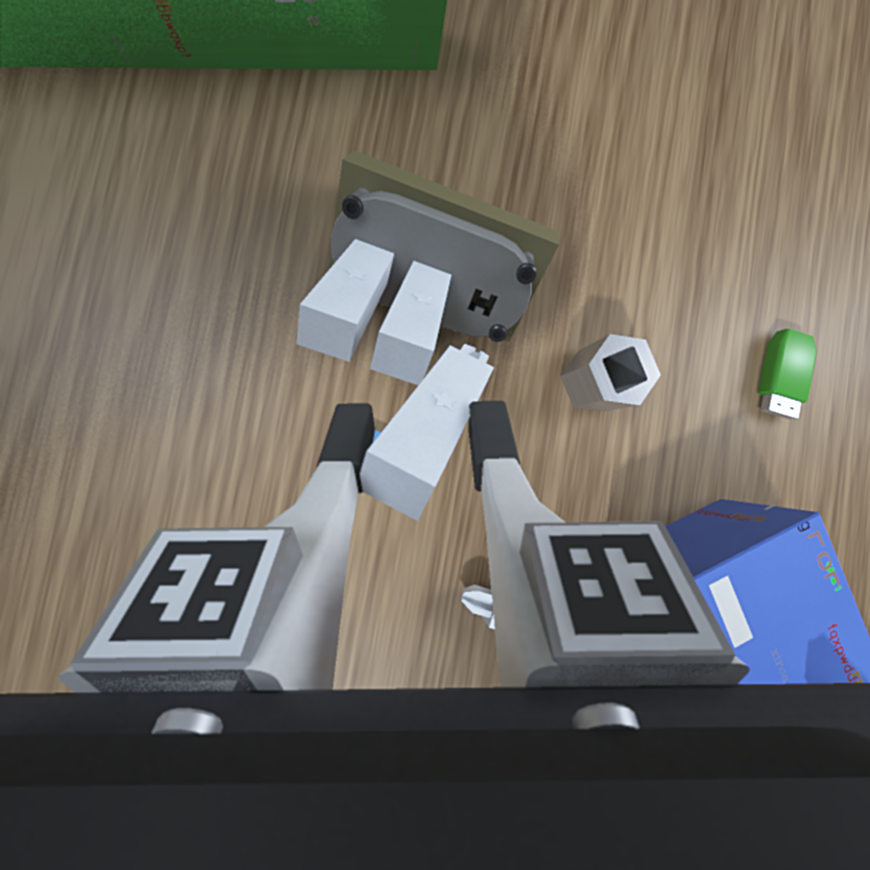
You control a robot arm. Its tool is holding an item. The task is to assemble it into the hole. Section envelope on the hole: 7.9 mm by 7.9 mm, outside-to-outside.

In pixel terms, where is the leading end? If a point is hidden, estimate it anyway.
(476, 354)
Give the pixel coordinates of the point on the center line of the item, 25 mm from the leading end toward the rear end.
(448, 399)
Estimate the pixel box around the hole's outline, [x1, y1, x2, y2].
[467, 289, 497, 316]
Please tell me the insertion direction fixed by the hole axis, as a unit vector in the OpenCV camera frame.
[0.14, -0.68, 0.72]
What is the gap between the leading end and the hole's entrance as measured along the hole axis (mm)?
28.8
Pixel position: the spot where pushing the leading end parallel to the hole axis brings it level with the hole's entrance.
(481, 307)
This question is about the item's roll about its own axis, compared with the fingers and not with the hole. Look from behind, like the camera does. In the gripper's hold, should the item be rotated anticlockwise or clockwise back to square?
It should be rotated anticlockwise by 19.8 degrees.
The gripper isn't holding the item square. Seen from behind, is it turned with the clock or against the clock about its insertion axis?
It's turned with the clock.
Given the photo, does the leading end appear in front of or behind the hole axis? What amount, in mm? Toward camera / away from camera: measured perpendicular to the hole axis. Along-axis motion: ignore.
1.8 mm behind
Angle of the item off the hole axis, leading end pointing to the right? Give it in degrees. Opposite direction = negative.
12.7
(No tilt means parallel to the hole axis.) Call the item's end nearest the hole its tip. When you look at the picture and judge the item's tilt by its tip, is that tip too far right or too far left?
The tip is too far right.
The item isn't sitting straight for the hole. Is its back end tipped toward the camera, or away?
Toward
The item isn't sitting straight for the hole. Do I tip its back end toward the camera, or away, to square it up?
Away
